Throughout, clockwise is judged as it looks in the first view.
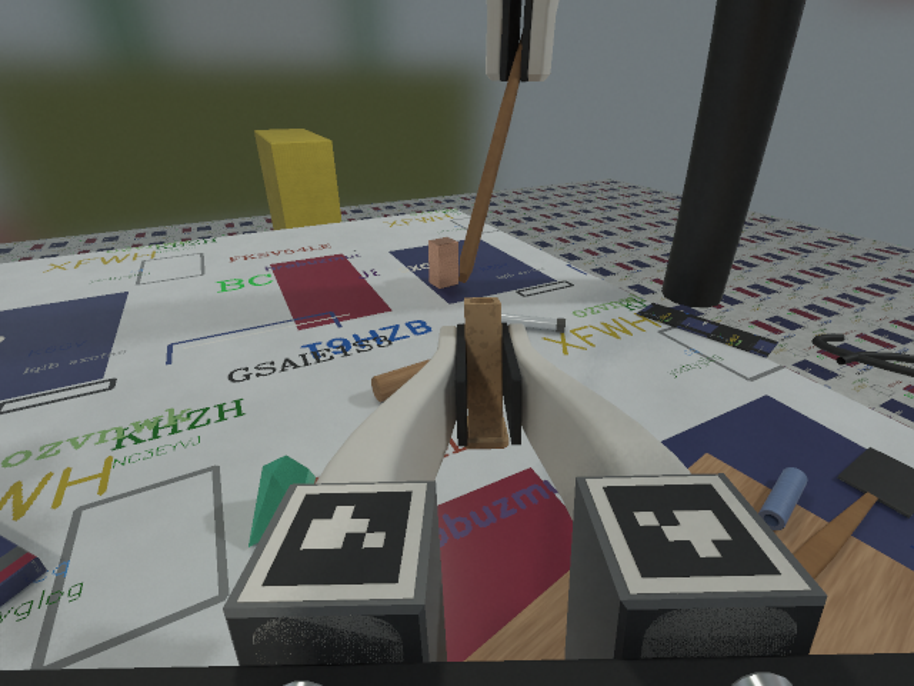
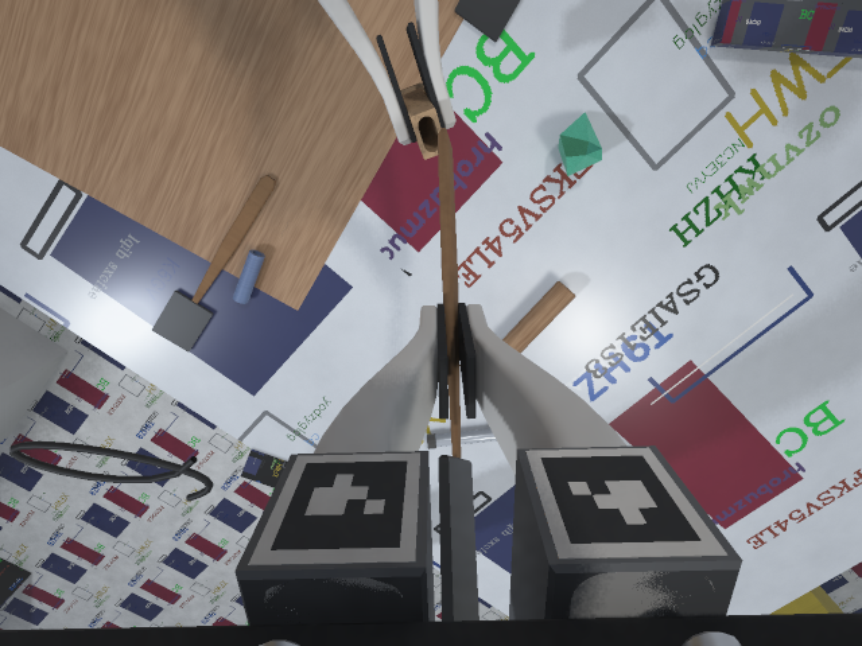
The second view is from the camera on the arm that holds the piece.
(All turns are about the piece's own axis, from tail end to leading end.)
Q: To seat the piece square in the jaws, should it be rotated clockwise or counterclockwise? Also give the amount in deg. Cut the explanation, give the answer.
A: counterclockwise, 14°
